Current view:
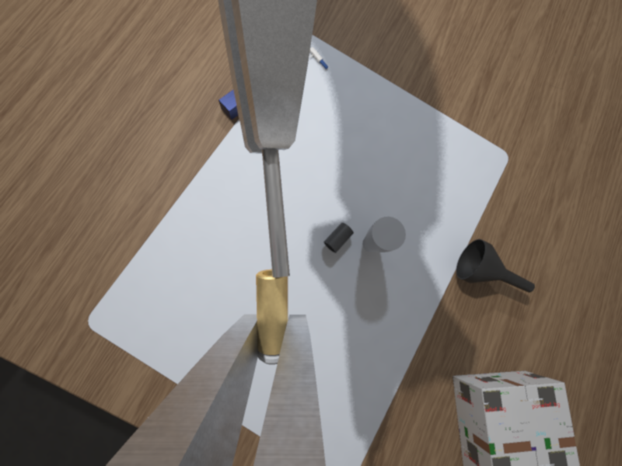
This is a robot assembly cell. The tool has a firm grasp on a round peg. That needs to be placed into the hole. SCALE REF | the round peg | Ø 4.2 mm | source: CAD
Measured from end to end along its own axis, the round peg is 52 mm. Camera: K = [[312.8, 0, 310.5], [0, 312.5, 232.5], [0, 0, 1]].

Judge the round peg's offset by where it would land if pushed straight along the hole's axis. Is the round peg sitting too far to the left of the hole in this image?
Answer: No
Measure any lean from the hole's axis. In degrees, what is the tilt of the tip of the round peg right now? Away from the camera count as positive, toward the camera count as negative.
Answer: -16°
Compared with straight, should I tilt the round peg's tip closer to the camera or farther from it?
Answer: Farther from the camera.
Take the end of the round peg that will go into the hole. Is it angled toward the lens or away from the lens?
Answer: Toward the lens
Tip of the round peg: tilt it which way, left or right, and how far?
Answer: 4° to the left
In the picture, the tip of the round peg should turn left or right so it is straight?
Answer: left
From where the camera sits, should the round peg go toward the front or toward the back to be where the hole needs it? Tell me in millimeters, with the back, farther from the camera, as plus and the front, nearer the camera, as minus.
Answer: +5.9 mm
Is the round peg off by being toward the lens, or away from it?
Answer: Toward the lens, 5.9 mm.
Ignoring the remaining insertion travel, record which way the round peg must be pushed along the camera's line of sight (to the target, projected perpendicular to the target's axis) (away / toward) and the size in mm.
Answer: Away, 5.9 mm
